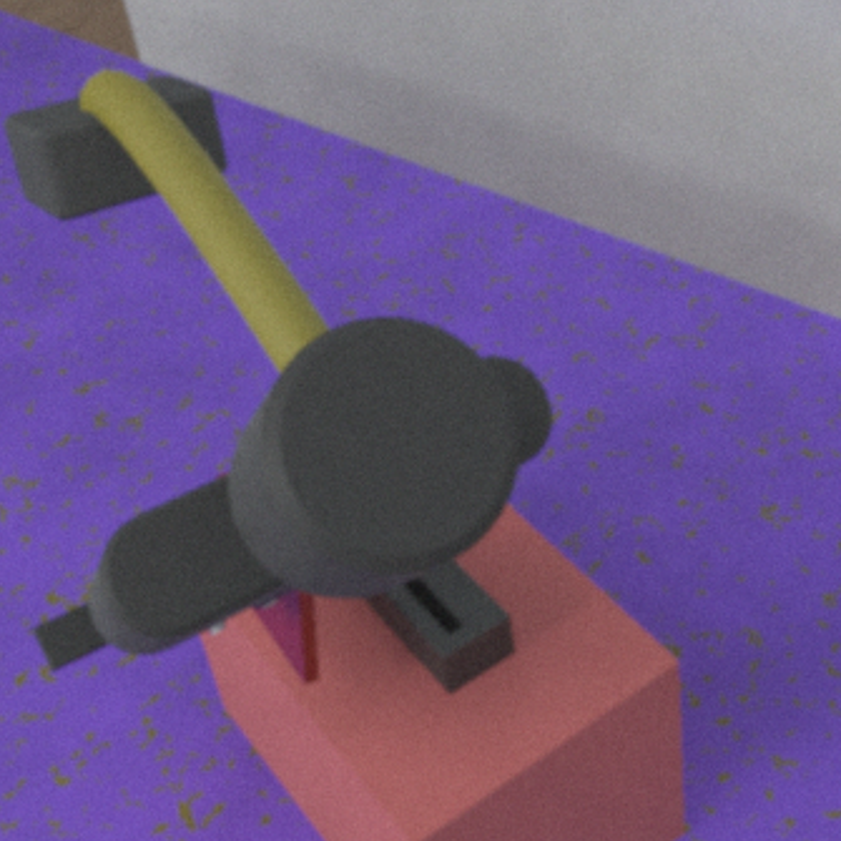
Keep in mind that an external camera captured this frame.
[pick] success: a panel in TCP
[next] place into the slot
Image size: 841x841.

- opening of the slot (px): (405, 576)
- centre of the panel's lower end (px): (271, 624)
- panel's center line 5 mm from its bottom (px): (270, 612)
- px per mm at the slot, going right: 3.3
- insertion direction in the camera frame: [0.03, 0.78, 0.62]
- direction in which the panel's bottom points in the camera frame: [-0.07, 0.83, 0.55]
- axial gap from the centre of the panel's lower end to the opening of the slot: 0.6 mm
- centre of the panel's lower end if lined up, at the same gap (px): (405, 574)
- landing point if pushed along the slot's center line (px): (271, 625)
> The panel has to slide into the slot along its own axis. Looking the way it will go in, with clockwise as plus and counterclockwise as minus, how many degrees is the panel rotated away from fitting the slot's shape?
+4°
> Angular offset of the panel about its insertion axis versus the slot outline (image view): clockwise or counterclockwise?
clockwise
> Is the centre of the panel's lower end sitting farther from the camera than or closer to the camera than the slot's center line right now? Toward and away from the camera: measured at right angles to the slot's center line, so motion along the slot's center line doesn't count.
closer
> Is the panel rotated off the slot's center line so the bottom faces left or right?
left
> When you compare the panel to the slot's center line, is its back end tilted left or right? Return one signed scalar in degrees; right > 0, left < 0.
+8
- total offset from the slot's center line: 42.3 mm
